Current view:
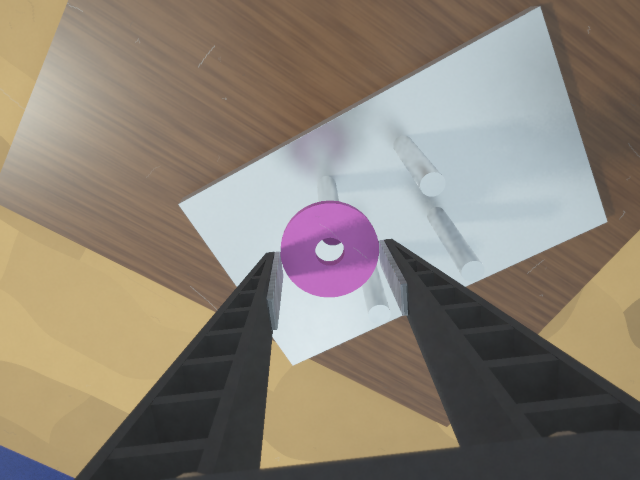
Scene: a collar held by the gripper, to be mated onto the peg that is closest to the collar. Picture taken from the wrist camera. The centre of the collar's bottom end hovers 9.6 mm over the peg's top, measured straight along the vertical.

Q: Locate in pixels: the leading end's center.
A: [329, 247]
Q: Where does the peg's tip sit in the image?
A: [333, 234]
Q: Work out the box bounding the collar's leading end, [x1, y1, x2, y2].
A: [281, 200, 377, 291]
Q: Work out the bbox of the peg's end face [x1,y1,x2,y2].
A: [320, 223, 345, 245]
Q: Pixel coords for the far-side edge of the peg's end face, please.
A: [334, 245]
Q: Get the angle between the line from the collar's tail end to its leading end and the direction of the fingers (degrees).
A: 0 degrees
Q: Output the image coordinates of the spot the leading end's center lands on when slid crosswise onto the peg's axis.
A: [334, 245]
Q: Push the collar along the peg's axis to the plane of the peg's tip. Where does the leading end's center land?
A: [328, 236]
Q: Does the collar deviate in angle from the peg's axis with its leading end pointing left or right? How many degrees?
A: left, 1 degree
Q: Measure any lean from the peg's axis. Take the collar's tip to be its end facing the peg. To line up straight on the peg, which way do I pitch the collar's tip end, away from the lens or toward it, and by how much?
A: Toward the lens, 8°
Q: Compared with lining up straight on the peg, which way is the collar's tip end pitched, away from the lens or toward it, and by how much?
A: Away from the lens, 8°
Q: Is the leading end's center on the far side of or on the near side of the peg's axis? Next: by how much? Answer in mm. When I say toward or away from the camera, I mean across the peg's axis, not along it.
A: 0 mm
